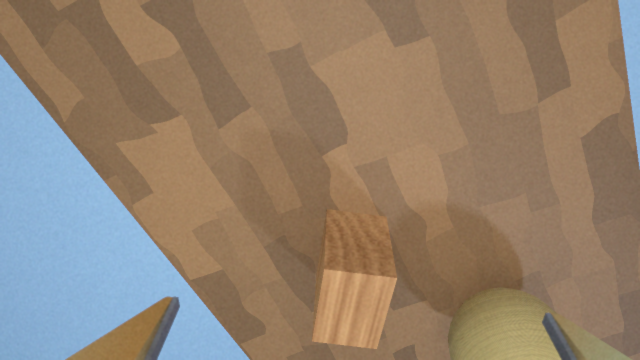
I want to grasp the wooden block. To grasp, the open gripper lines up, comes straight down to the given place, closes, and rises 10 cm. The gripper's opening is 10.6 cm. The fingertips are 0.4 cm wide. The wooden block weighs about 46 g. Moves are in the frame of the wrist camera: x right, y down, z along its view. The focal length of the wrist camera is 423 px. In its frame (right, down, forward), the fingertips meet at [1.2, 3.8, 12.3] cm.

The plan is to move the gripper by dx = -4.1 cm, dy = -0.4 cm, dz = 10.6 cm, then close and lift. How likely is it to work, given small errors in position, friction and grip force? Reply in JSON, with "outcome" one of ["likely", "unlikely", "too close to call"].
{"outcome": "unlikely"}

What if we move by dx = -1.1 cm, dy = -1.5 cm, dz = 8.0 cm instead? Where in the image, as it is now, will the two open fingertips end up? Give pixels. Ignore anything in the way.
[212, 223] and [432, 232]

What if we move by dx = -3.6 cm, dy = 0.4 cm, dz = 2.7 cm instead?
[104, 291] and [400, 304]

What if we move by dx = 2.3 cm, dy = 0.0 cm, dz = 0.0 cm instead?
[256, 301] and [621, 316]

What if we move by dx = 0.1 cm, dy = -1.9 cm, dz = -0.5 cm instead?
[177, 238] and [555, 253]
